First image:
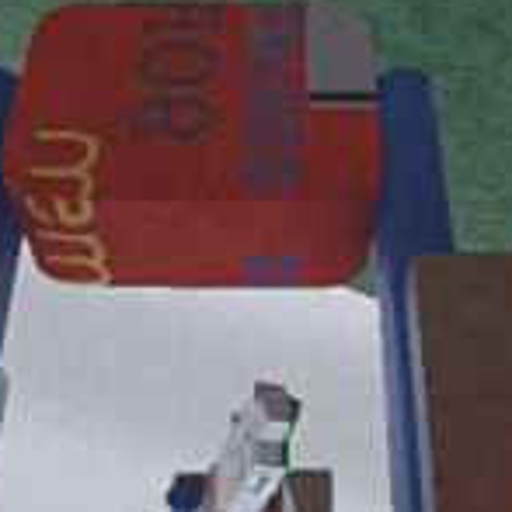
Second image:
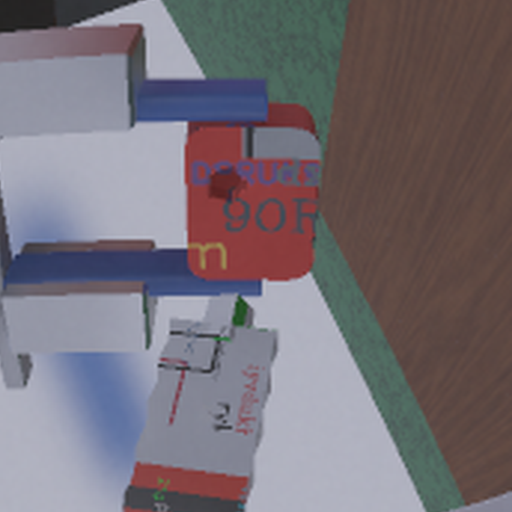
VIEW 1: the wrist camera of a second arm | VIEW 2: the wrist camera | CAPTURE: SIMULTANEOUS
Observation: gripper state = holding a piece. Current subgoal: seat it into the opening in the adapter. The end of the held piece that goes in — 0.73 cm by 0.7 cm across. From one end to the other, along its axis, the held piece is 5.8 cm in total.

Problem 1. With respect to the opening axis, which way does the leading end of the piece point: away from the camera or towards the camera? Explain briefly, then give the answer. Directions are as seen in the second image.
If it were straight, the piece would be seen about 33° from end-on
It's seen about 51° from end-on
Its back end leans 51 - 33 = 18° away from the camera, so its leading end points towards the camera
=> towards
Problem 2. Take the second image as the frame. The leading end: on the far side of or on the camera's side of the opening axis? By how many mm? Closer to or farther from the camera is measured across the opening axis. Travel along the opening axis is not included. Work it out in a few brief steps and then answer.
The second image: leading end at (230, 307), opening at (226, 185)
The first image: leading end at (281, 406), opening at (248, 224)
Let g be the gap along the axis, d the offset away from the second image's camera, and s the offset to the right in the second image
s ≈ 1.1 mm
In the second image it looks 18.9 mm out along the axis: 0.42 g + 0.91 d - 0.01 s = 18.9
In the first image it looks 29.2 mm out along the axis: 0.57 g - 0.04 d - 0.82 s = 29.2
Solving: g = 52.6 mm, d = -3.5 mm
=> 3.5 mm to the camera's side
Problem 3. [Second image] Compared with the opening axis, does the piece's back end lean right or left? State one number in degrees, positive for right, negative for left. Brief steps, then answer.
Leading end at (230, 307)
30 mm back along its center line: (193, 475)
If it were straight, that would be at (229, 437)
The difference has a component of 36.9 px left
At about 7.62 px/mm, that's 36.9 / 7.62 = 4.8 mm
Its back end leans asin(4.8 / 30) = 9° that way, so its leading end points right
=> -9
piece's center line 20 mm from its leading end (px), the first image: (247, 466)
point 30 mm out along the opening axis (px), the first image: (254, 347)
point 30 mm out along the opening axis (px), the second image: (224, 255)
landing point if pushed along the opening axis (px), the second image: (231, 169)
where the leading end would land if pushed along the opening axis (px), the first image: (281, 216)
